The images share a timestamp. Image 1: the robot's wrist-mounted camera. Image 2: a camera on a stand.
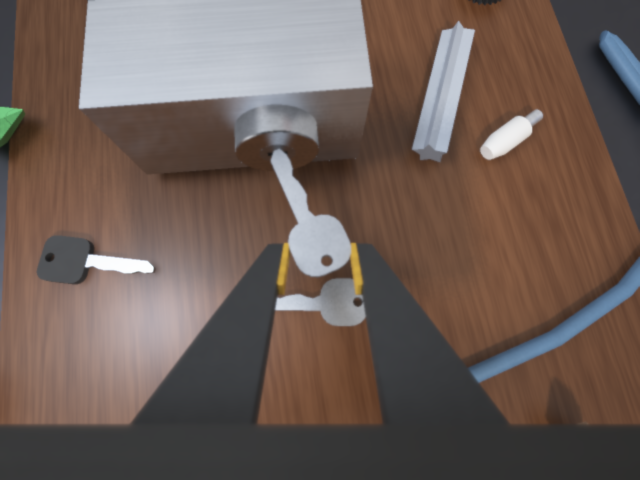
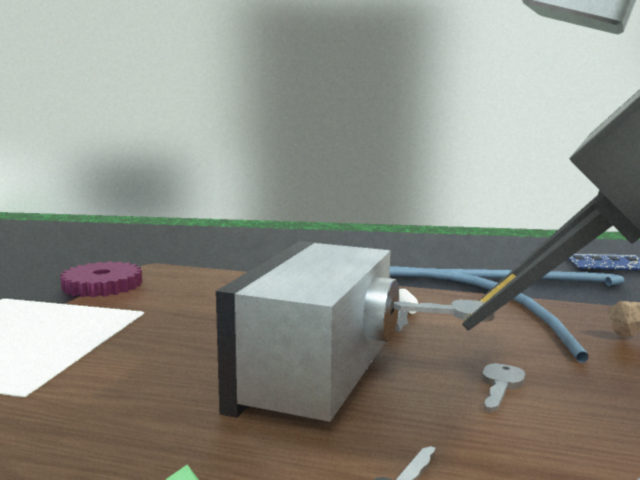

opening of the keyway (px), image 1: (277, 153)
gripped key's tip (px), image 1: (277, 151)
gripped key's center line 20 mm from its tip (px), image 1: (299, 200)
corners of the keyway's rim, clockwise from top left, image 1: (267, 152), (287, 151), (287, 154), (268, 156)
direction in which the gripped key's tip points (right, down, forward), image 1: [-0.40, -0.90, 0.18]
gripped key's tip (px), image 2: (393, 305)
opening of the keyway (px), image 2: (392, 310)
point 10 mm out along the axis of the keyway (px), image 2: (413, 313)
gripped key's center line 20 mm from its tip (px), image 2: (436, 307)
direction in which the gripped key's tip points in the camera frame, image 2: [-1.00, -0.06, 0.00]
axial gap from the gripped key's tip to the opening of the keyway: 0.6 mm
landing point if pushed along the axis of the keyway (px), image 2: (392, 305)
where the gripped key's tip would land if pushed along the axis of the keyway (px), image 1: (276, 149)

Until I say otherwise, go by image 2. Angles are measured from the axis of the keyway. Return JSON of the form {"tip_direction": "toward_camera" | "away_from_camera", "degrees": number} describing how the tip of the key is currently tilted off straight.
{"tip_direction": "toward_camera", "degrees": 19}

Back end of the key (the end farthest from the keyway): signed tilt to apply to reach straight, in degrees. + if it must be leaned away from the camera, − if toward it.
-19°

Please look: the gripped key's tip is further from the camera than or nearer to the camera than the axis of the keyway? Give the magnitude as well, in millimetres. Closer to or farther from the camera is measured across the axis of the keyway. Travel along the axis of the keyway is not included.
nearer, 0.9 mm

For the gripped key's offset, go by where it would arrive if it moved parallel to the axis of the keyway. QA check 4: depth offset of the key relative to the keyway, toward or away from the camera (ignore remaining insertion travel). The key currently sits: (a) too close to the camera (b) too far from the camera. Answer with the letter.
a

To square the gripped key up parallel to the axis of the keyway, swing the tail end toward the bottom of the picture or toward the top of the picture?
down
